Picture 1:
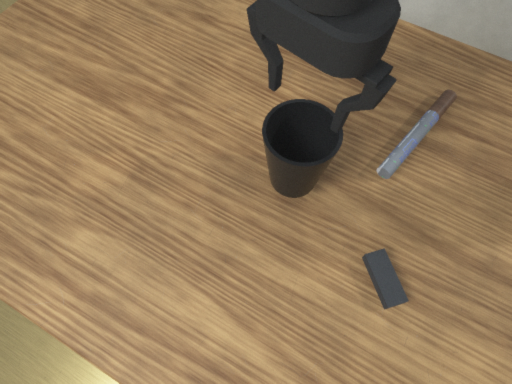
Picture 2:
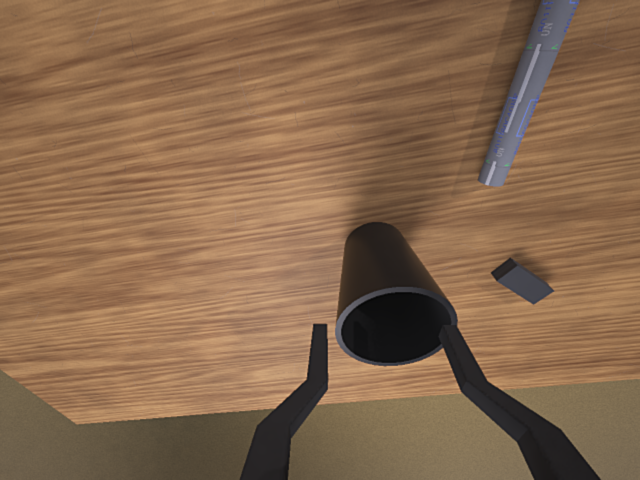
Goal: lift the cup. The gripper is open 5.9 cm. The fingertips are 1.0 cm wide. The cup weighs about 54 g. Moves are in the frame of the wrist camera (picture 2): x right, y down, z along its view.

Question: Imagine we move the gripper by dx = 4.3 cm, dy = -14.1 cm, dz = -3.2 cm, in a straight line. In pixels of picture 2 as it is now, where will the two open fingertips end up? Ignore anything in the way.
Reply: [433, 11] and [577, 12]

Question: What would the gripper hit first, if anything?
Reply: Nothing

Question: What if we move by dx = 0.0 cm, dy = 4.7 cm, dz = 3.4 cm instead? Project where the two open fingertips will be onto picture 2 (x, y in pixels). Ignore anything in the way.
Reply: [326, 386] and [418, 387]

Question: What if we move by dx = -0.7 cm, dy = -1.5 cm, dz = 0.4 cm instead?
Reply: [314, 299] and [424, 300]

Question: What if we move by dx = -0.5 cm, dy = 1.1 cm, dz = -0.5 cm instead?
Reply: [316, 355] and [433, 356]

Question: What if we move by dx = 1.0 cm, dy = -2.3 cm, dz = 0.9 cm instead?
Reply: [345, 282] and [451, 284]
